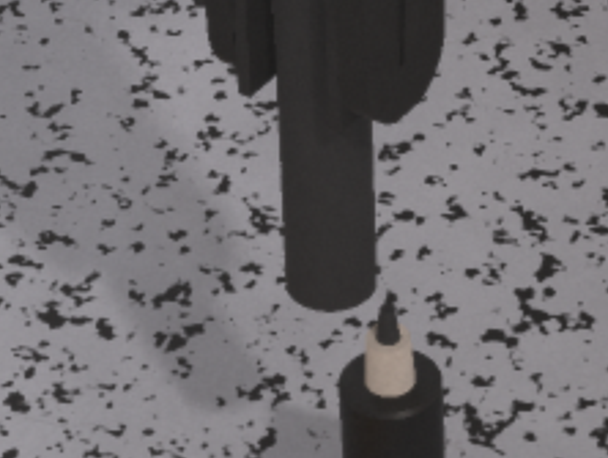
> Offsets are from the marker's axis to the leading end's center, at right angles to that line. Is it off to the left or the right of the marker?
left
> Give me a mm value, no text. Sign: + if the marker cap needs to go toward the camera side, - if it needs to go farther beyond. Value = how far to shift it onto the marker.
5
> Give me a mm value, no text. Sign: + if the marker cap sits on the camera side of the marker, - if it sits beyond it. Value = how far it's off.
-5
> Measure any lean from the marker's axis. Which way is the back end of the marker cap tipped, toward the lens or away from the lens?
Away from the lens
